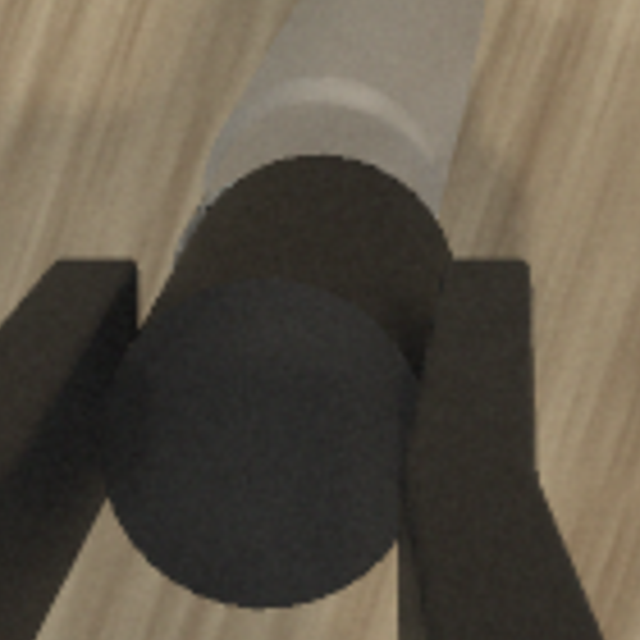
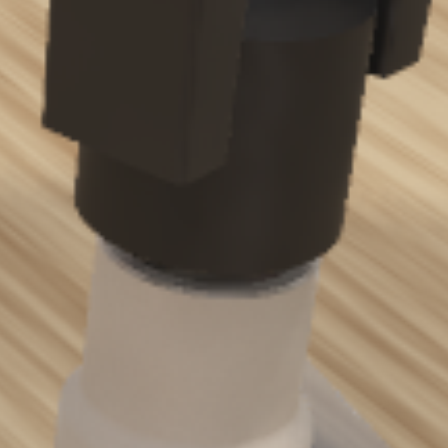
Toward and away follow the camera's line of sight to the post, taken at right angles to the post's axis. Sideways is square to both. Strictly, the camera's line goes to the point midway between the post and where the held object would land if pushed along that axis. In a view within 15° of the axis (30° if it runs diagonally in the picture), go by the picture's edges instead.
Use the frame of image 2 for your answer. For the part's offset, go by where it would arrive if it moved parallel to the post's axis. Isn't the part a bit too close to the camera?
Yes
